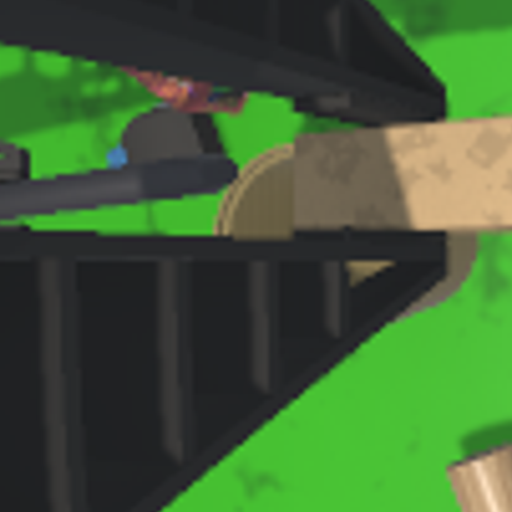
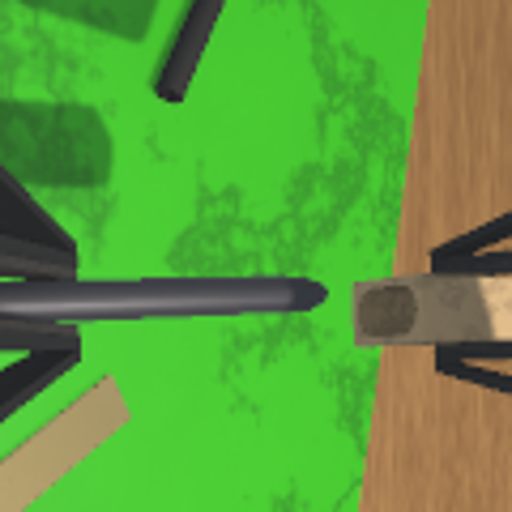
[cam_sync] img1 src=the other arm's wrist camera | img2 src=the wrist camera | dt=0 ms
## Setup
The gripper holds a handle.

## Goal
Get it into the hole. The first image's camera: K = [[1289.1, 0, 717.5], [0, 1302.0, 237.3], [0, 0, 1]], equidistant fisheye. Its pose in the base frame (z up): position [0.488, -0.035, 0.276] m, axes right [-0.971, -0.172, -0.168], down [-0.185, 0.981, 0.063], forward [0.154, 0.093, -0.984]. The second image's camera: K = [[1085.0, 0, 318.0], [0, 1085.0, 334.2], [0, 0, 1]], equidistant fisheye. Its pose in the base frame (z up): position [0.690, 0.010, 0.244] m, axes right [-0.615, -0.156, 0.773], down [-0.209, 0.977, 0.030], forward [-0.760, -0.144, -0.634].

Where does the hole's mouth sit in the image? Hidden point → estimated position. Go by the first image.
[342, 187]
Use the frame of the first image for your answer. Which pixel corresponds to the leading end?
[220, 172]
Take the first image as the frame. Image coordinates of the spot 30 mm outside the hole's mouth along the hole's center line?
[164, 200]
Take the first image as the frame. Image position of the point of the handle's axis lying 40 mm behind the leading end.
[19, 200]
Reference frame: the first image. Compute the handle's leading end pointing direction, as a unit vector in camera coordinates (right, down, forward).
[0.93, -0.06, -0.36]
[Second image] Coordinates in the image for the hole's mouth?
[386, 311]
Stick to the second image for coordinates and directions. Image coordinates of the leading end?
[313, 292]
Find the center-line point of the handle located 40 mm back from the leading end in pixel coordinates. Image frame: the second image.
[68, 300]
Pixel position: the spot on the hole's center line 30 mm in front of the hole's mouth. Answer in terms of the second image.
[228, 311]
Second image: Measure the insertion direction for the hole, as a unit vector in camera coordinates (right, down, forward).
[0.79, -0.01, 0.61]
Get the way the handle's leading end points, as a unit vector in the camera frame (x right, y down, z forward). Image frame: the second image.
[0.77, -0.05, 0.63]
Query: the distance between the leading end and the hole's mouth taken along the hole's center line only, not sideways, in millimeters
16.9 mm
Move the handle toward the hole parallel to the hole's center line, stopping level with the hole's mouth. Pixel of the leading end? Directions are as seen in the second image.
[398, 294]
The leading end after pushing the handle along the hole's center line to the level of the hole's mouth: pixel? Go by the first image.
[326, 163]
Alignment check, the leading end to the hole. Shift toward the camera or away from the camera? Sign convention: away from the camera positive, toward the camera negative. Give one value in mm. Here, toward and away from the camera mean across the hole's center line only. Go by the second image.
2.7
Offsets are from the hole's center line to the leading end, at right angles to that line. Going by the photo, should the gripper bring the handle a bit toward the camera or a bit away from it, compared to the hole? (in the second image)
A bit away from the camera, 2.7 mm.
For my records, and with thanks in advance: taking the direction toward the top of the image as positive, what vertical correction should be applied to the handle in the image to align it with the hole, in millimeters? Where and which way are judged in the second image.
-2.8 mm
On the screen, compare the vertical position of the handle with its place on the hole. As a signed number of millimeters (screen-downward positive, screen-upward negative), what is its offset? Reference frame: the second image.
-2.8 mm
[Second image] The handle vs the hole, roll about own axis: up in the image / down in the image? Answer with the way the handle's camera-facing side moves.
Down
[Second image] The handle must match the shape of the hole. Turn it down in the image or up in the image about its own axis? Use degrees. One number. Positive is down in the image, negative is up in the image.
-8
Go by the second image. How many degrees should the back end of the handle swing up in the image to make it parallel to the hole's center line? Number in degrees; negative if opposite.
2
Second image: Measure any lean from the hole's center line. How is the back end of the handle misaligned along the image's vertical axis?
Tilted down
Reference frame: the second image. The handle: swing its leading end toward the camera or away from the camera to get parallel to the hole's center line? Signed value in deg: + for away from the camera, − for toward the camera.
-1
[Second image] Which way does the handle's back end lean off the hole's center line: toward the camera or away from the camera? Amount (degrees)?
Toward, 1°
